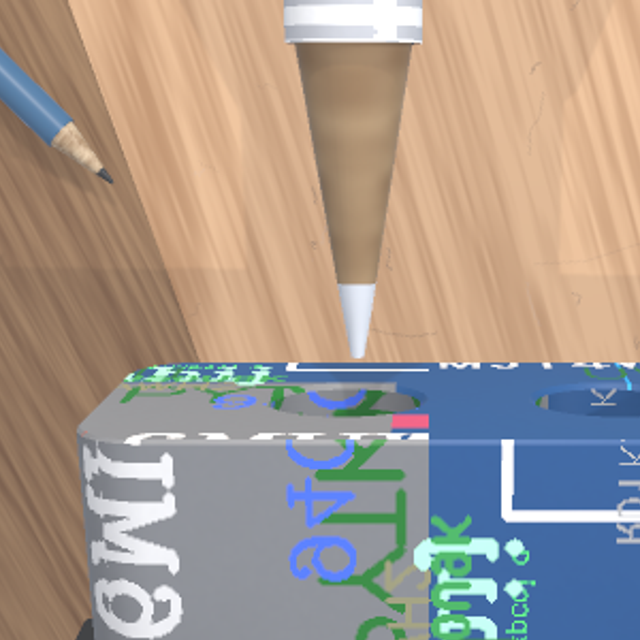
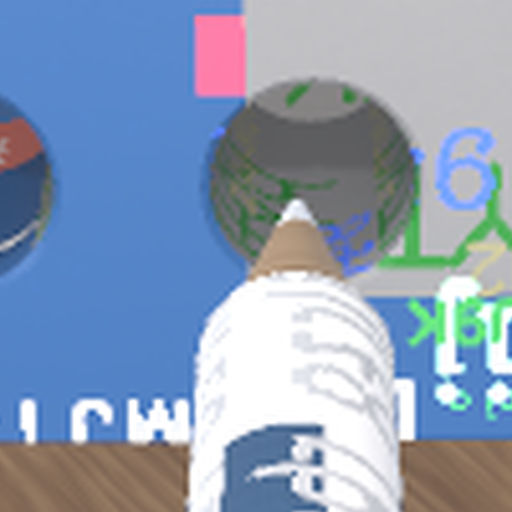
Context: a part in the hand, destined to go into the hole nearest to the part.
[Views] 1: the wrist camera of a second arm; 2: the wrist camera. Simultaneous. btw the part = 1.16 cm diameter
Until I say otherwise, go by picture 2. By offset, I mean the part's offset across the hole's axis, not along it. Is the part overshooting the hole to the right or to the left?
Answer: left
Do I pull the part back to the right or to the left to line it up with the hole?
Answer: right
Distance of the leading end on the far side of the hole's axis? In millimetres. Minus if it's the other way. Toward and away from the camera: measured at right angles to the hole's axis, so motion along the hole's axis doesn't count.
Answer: 0
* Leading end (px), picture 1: (357, 356)
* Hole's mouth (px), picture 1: (346, 398)
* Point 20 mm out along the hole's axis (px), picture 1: (341, 170)
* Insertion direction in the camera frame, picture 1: [0.00, 0.94, 0.35]
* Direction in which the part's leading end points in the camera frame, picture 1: [0.00, 0.94, 0.35]
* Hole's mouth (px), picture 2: (313, 188)
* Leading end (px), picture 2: (296, 208)
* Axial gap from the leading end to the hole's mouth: 4 mm
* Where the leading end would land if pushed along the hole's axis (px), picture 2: (296, 188)
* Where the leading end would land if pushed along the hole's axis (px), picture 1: (358, 398)
